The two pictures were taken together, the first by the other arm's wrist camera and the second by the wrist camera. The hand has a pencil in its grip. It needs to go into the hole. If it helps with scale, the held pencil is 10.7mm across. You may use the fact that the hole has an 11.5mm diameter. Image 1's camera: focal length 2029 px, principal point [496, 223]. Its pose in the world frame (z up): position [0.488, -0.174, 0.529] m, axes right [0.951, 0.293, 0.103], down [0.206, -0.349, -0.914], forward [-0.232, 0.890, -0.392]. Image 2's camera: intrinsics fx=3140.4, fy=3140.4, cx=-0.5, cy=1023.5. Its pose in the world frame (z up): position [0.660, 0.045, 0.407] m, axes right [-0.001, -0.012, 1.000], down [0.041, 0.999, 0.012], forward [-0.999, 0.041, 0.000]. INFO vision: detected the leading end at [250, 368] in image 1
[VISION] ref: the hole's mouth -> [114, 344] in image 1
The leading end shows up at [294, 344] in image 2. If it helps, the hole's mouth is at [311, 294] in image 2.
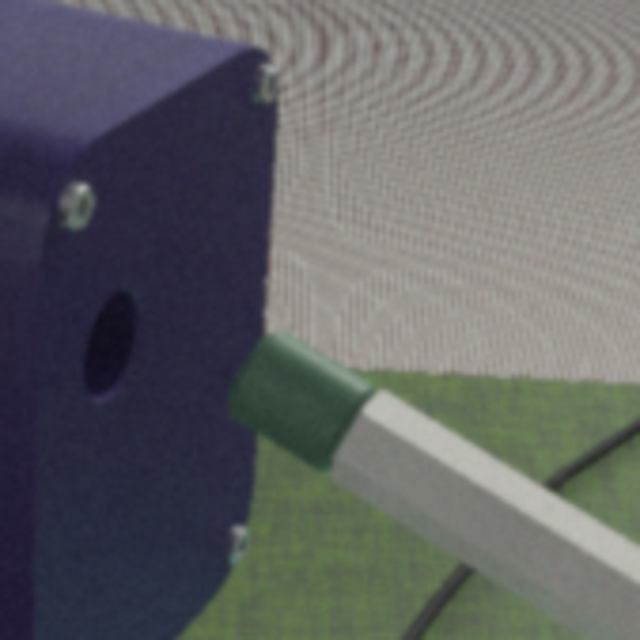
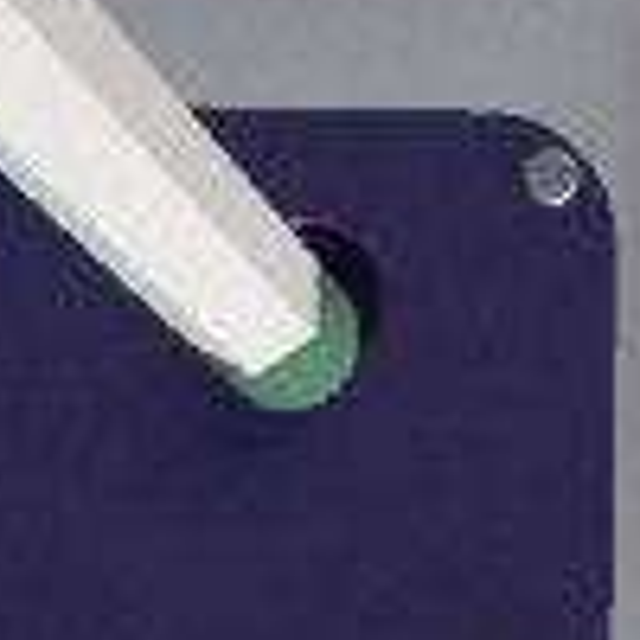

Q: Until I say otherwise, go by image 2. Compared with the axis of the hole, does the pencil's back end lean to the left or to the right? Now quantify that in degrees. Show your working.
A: Leading end at [294, 344]
50 mm back along its center line: [111, 156]
If it were straight, that would be at [371, 165]
The difference has a component of 256.3 px to the left
At about 16.36 px/mm, that's 256.3 / 16.36 = 15.7 mm
Its back end leans asin(15.7 / 50) = 18° that way, so its leading end points to the right
=> Left, 18°
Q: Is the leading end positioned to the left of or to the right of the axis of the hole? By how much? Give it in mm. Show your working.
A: Leading end at [294, 344], hole at [311, 294]
Gap along the axis ≈ 12.4 mm
Pushed straight in, it lands at [279, 377]
Its miss has a component of 32.4 px to the left
Scale that way ≈ 12.41 px/mm
Offset = 32.4 / 12.41 = 2.6 mm
=> Left, 2.6 mm
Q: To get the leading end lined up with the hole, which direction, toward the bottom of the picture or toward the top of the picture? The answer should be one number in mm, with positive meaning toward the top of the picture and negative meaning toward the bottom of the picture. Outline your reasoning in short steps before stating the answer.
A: Leading end at [294, 344], hole at [311, 294]
Gap along the axis ≈ 12.4 mm
Pushed straight in, it lands at [279, 377]
Its miss has a component of 83.8 px toward the bottom of the picture
Scale that way ≈ 12.41 px/mm
Offset = 83.8 / 12.41 = 6.8 mm
=> +6.8
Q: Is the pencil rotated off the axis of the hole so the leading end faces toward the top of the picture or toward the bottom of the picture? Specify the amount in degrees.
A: Down, 1°
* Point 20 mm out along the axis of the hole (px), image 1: [291, 392]
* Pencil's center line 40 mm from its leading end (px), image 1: [577, 571]
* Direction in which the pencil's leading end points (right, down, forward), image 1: [-0.85, -0.50, 0.15]
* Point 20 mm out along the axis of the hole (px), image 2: [338, 231]
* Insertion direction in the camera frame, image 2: [0.00, 0.00, 1.00]
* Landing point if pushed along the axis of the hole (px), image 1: [145, 340]
